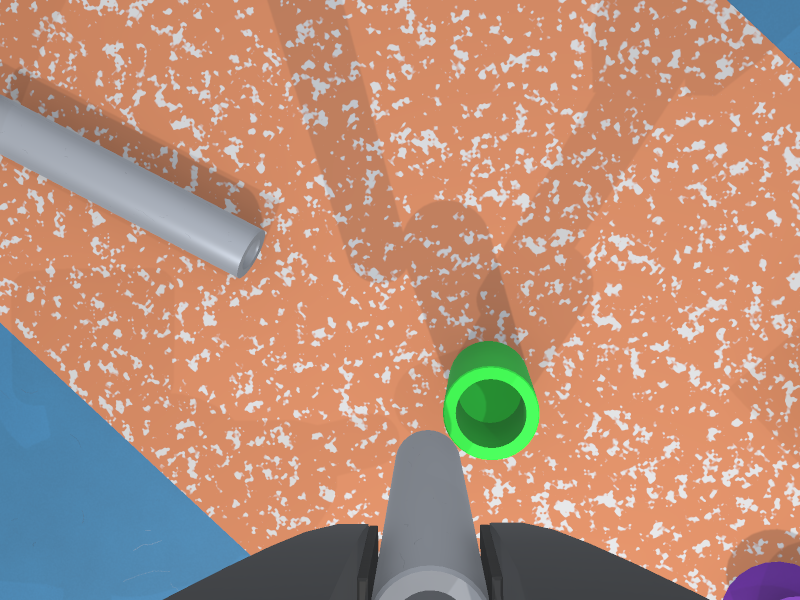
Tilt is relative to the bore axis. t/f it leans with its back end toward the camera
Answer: true
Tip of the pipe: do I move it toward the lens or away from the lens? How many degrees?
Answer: Toward the lens, 5°
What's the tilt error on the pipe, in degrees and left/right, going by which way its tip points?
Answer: 4° left
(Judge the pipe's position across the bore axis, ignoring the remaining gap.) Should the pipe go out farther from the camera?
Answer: No
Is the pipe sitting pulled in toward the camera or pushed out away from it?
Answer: Pushed out away from the camera, 14.1 mm.
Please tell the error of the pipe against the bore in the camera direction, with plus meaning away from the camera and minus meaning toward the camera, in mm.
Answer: +14.1 mm
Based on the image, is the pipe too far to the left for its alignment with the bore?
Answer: Yes
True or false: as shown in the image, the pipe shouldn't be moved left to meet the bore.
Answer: True
